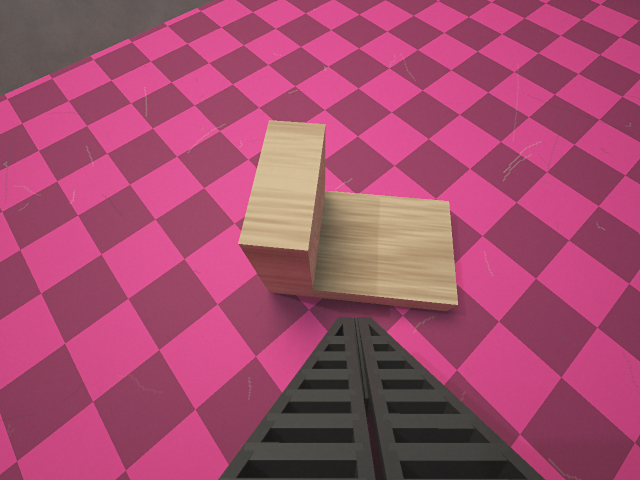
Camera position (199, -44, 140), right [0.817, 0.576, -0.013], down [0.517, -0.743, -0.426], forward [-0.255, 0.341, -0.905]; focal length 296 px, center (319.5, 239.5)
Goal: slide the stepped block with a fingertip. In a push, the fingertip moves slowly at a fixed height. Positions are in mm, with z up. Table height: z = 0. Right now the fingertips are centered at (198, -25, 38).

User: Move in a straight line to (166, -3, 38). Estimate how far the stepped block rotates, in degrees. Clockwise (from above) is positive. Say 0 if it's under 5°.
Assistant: 15

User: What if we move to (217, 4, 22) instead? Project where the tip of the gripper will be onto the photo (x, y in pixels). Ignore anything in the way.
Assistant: (430, 300)

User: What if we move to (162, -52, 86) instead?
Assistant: (137, 292)

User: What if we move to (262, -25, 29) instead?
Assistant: (527, 454)

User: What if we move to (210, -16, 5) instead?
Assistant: (382, 338)

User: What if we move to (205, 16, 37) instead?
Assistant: (429, 247)

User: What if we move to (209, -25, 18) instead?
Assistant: (375, 352)

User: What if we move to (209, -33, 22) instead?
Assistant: (364, 370)
